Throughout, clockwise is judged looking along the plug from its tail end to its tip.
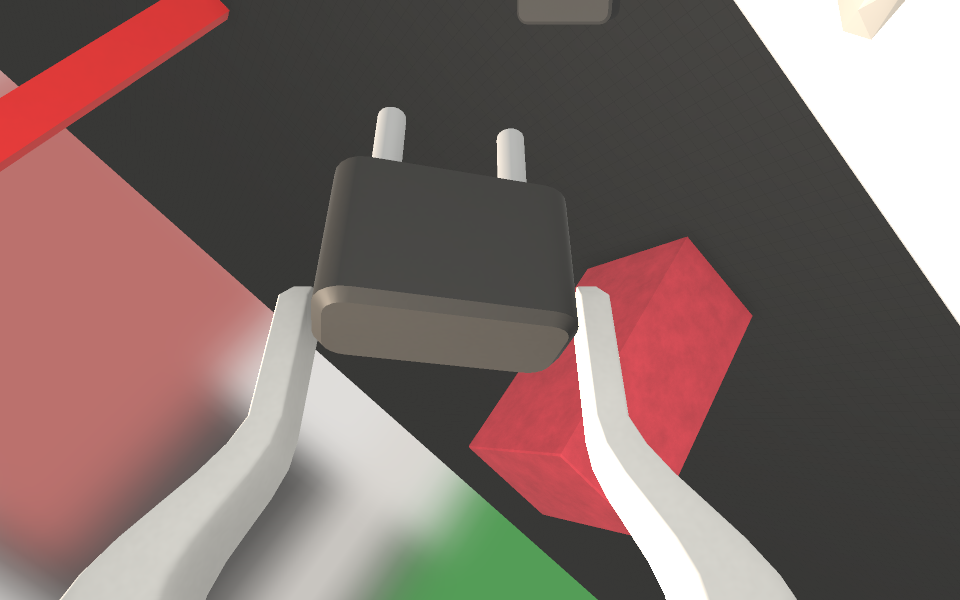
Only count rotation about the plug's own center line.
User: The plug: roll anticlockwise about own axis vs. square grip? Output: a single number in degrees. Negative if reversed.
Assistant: -13
